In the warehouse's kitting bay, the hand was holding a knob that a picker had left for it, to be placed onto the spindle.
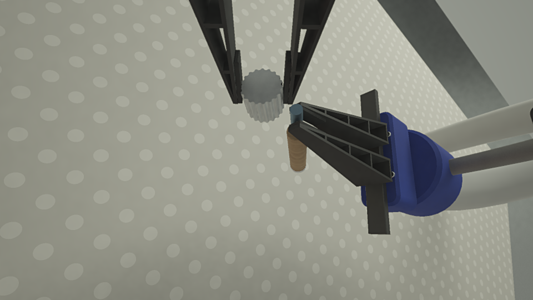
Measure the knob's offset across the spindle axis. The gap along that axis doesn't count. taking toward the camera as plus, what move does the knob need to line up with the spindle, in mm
-2.9 mm
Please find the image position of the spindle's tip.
(296, 109)
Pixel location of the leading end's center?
(265, 106)
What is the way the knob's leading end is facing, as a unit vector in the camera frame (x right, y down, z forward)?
[0.10, 0.38, 0.92]
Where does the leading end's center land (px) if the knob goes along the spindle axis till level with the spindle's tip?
(267, 117)
